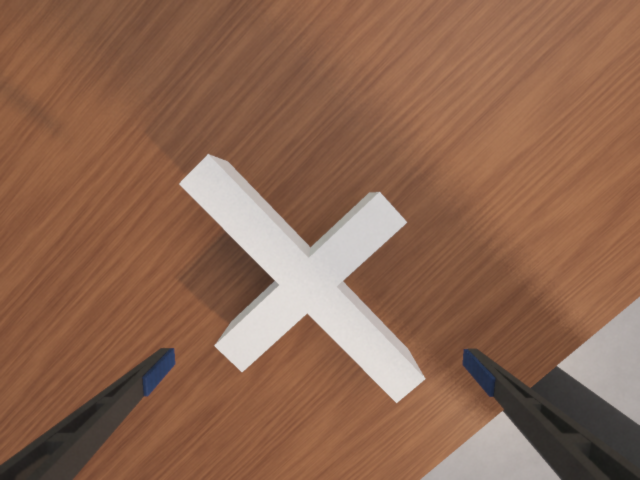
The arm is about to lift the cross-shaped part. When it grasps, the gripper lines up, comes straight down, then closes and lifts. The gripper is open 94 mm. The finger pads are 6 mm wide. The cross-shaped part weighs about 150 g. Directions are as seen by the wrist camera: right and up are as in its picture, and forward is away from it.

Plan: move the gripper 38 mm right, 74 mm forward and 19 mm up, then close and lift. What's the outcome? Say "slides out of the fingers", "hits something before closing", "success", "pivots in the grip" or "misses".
hits something before closing

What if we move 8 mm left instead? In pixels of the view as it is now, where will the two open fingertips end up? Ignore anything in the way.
(151, 356) and (439, 356)

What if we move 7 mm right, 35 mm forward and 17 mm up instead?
(228, 286) and (442, 287)

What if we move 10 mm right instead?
(207, 356) and (494, 356)
